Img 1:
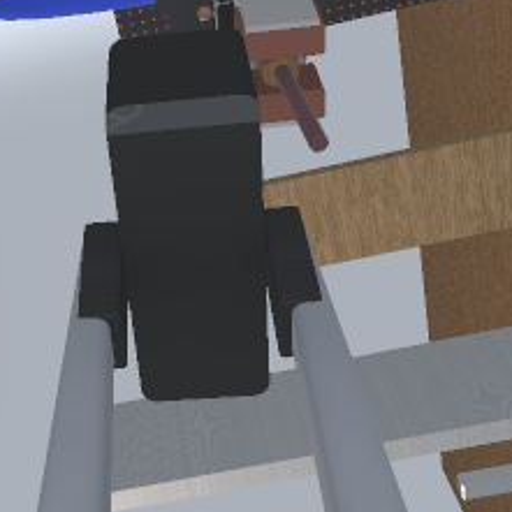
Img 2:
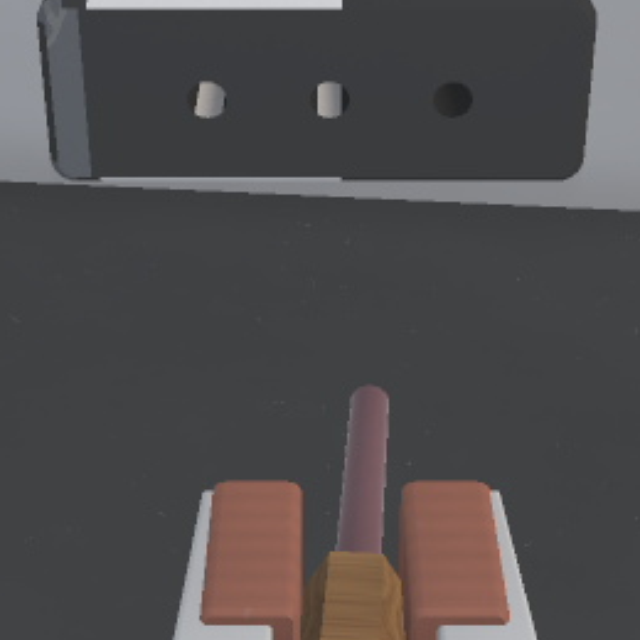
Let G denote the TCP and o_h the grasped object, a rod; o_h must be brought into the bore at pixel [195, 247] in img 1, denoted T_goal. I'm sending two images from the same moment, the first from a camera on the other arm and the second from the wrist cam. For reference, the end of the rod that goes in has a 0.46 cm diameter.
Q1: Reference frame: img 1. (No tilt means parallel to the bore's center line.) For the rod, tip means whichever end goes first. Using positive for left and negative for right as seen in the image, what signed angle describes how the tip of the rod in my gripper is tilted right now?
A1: -6°
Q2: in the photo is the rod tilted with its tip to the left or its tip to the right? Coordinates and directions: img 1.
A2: right
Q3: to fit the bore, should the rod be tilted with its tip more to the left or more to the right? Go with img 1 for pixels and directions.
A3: left
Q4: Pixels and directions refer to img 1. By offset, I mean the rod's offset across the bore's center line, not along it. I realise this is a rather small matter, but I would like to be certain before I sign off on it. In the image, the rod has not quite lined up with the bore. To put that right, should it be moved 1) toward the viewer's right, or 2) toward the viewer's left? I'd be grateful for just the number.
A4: 2
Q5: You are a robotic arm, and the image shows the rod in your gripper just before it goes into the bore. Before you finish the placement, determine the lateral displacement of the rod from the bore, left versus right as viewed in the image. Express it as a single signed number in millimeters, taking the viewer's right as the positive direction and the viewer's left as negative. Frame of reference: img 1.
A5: +31.2 mm
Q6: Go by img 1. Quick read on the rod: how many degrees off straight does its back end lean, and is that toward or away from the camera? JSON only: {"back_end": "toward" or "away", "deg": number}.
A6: {"back_end": "toward", "deg": 5}
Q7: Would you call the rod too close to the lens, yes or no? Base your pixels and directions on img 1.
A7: Yes
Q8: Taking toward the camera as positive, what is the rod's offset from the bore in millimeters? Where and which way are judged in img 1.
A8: 6.6 mm
